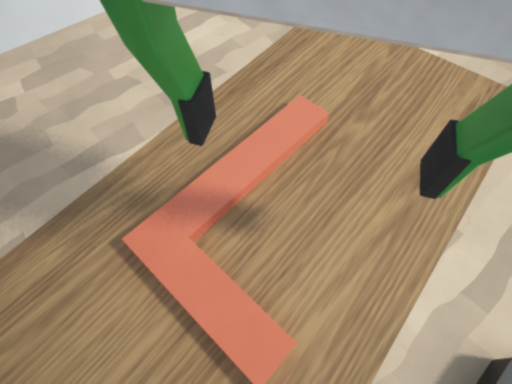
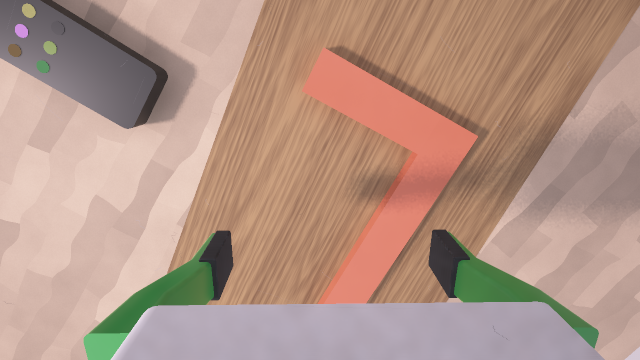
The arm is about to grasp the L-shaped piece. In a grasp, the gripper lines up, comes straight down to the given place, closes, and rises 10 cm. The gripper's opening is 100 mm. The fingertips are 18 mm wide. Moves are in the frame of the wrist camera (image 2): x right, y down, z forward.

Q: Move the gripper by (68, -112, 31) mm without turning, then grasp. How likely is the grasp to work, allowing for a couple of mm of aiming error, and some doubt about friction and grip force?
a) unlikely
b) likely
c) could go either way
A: a

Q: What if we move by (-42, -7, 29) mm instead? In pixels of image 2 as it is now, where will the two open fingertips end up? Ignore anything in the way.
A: (174, 226) and (344, 225)

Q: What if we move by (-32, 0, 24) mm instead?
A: (188, 240) and (361, 239)
